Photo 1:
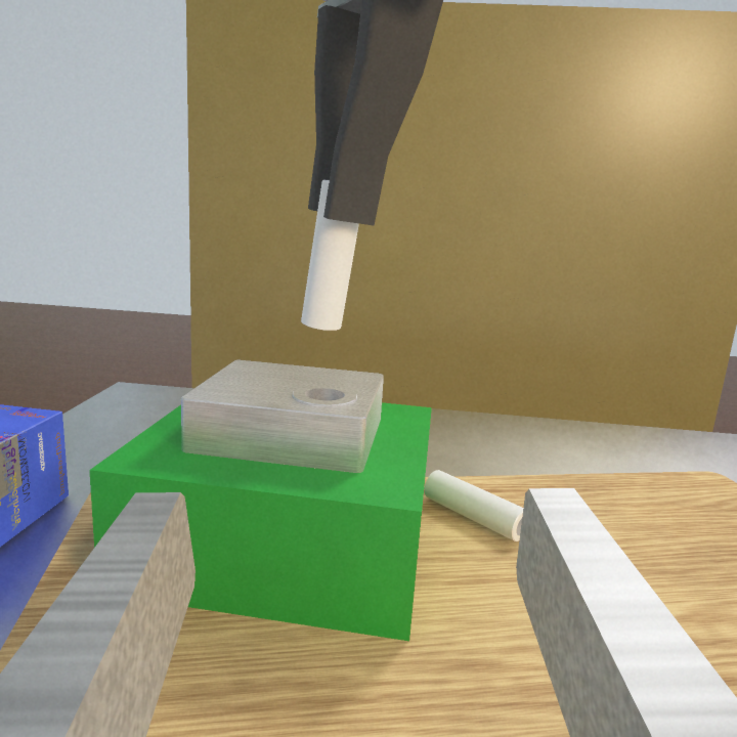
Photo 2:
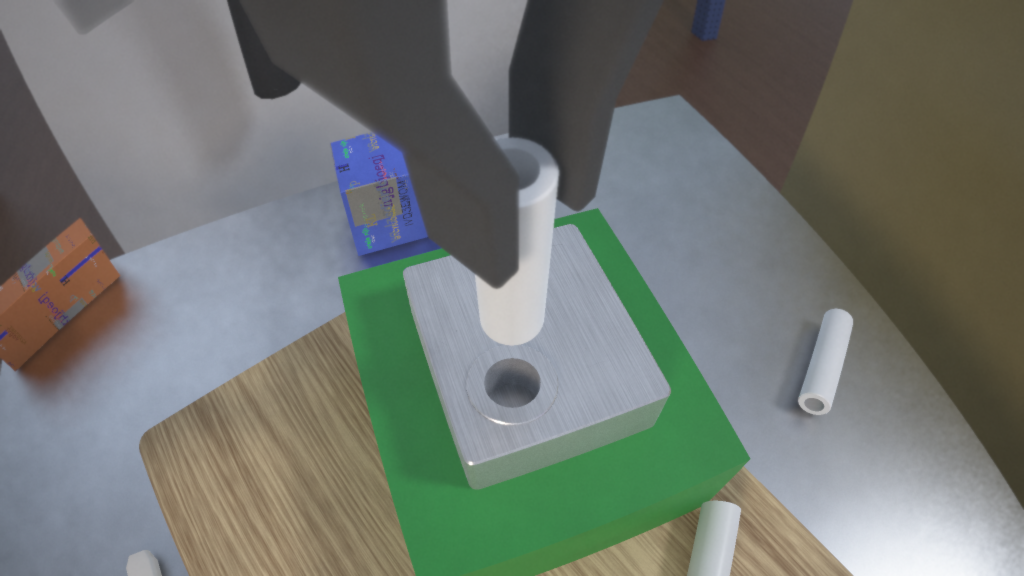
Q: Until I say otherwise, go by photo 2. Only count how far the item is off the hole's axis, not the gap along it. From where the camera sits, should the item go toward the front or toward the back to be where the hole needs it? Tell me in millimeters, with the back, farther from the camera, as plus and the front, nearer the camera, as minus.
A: -3.8 mm
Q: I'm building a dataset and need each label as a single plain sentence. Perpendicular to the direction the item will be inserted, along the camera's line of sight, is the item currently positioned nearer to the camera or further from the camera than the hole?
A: It is positioned further from the camera.
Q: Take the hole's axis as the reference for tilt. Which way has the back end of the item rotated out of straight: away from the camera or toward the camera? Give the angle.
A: Toward the camera, 8.0°
